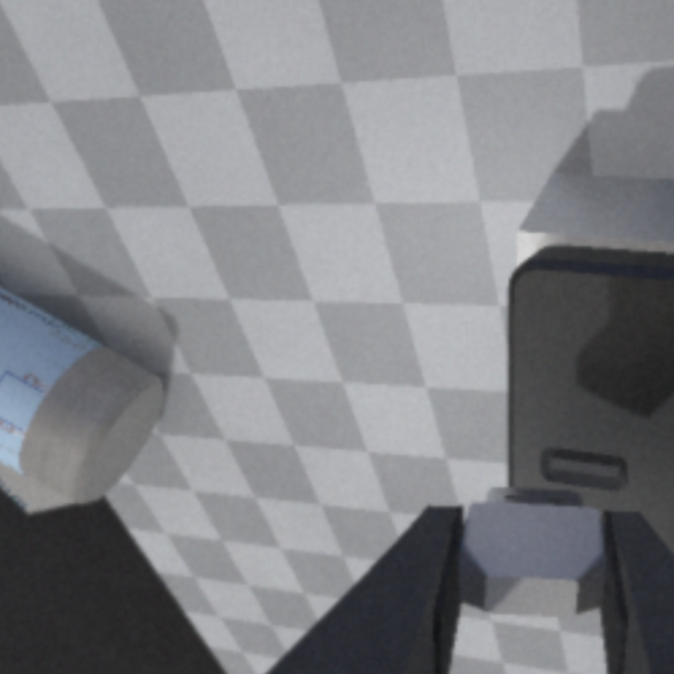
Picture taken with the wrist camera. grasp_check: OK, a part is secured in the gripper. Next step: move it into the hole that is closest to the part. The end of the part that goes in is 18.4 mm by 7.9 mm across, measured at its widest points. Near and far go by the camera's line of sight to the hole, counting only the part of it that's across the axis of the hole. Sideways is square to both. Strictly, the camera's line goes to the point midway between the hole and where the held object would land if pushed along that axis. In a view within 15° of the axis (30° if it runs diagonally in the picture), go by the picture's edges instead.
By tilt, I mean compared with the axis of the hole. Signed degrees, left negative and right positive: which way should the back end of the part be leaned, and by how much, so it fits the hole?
-12°
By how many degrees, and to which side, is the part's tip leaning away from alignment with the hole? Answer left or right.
12 degrees, left
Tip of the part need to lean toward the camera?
Yes
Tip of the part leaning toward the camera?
No
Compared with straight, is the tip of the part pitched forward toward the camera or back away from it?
The tip is pitched back away from the camera.
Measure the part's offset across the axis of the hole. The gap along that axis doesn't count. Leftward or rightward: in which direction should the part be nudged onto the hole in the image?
Rightward
